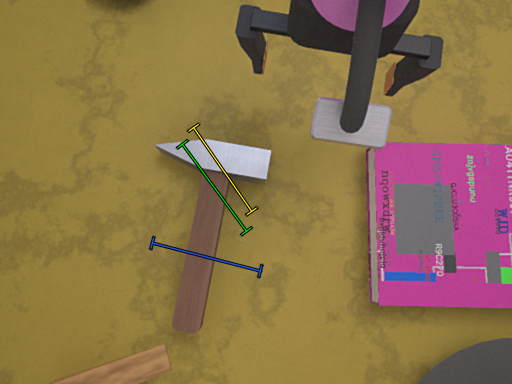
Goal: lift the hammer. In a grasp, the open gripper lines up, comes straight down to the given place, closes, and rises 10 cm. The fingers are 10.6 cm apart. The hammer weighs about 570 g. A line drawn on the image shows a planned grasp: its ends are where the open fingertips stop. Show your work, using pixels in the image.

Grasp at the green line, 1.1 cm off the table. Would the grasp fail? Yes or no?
Open fingertips: (182, 144) and (246, 231)
Way in: a finger hits the hammer at (172, 142).
Answer: Yes
